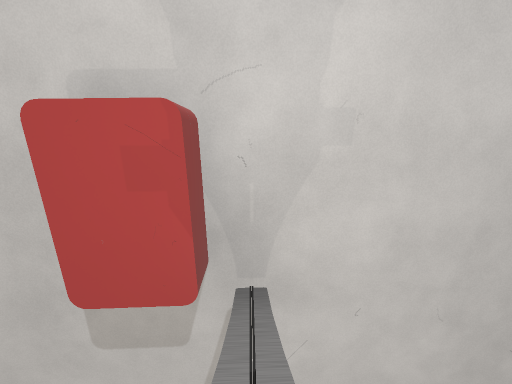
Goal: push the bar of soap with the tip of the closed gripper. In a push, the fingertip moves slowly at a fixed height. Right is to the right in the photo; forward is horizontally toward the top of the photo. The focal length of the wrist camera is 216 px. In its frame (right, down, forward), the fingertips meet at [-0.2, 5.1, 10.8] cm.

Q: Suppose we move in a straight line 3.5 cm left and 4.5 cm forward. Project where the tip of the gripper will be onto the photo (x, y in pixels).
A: [171, 208]

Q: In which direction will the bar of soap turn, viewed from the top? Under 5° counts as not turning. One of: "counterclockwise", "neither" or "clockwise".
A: neither
